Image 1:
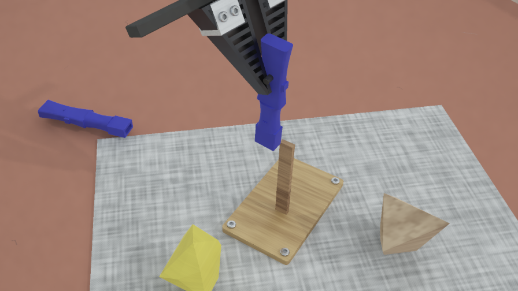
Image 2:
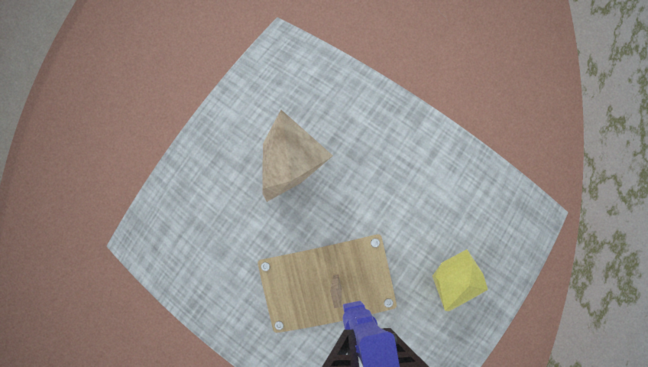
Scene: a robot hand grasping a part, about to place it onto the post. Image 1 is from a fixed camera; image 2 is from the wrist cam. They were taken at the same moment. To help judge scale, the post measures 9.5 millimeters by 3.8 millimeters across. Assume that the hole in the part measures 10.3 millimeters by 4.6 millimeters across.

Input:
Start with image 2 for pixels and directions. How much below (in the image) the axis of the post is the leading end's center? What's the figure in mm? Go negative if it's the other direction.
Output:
9.2
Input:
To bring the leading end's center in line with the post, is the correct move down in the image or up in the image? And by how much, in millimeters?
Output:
9.2 mm up
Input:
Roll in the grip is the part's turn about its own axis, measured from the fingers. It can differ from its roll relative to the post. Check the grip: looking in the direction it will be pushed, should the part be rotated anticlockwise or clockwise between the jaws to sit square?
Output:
It should be rotated clockwise between the jaws.
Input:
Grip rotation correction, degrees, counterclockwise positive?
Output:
-10.3°
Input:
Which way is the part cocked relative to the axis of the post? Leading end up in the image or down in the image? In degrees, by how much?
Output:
4.5° down
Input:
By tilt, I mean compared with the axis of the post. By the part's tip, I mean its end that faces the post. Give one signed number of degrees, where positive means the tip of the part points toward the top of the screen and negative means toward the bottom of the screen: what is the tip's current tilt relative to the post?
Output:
-4.5
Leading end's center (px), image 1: (267, 142)
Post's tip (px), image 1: (287, 143)
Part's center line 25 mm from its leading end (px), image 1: (270, 115)
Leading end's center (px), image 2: (354, 316)
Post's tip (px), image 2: (335, 298)
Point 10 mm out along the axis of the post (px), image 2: (335, 302)
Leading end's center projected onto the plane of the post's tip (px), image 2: (354, 316)
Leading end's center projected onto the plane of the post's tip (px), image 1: (267, 143)
